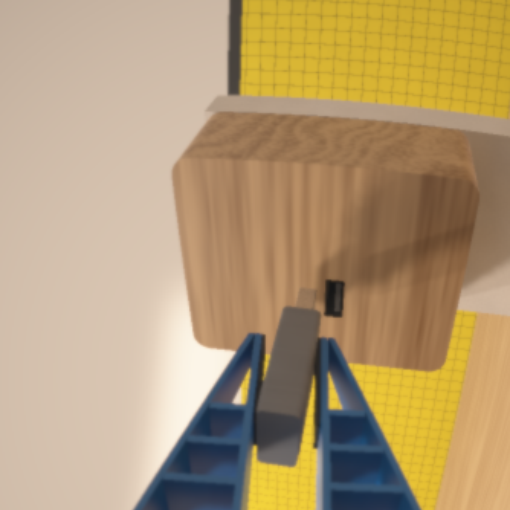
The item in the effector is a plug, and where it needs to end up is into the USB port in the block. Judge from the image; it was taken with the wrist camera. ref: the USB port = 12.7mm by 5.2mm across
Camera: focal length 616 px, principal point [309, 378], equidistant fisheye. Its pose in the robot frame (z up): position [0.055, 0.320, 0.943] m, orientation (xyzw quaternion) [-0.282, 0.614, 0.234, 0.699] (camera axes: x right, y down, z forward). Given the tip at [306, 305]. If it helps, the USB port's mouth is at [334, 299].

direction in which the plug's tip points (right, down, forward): [0.13, -0.71, 0.69]
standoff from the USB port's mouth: 4.2 mm
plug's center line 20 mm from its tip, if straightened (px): [295, 357]
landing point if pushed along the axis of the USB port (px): [309, 296]

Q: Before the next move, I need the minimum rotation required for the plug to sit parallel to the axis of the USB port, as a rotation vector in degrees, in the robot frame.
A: [0, 0, 0]

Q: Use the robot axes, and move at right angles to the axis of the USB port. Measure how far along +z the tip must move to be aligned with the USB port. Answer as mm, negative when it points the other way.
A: -6.8

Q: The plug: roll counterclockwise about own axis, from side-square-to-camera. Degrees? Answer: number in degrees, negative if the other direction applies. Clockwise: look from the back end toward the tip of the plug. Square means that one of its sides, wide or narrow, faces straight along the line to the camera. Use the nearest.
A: +6

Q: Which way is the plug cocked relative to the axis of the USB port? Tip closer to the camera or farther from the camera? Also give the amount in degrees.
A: 0°
